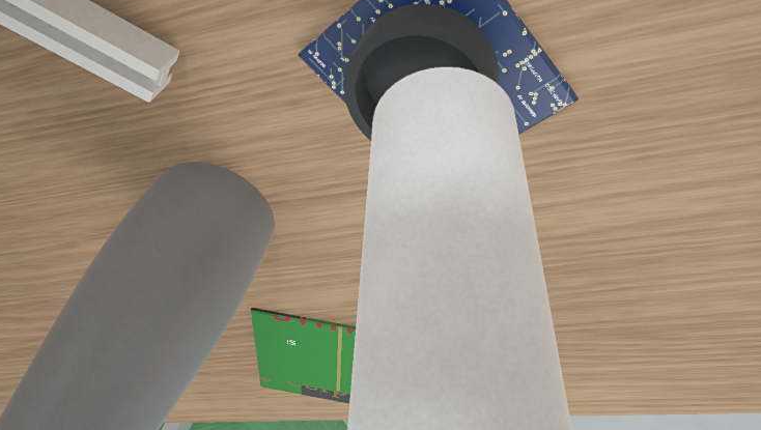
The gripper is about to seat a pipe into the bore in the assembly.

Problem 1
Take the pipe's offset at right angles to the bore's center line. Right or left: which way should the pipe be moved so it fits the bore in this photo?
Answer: left
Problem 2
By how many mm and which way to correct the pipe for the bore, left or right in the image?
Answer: 7 mm left
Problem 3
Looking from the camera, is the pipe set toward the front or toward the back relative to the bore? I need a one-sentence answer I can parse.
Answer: It is set toward the front.
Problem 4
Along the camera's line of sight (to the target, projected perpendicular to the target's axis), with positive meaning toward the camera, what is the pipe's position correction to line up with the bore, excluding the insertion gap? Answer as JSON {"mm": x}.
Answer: {"mm": -3}
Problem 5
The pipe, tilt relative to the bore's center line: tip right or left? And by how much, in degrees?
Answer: left, 9°
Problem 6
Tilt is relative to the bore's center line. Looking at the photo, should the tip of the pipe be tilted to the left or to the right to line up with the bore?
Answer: To the right.
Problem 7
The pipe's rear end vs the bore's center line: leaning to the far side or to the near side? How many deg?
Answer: far side, 6°
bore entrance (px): [419, 98]
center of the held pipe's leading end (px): [443, 126]
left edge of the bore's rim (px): [355, 83]
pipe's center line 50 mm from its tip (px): [453, 319]
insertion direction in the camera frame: [0.14, -0.64, 0.76]
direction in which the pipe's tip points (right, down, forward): [0.00, -0.74, 0.67]
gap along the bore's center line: 15 mm
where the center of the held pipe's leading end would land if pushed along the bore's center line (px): [450, 95]
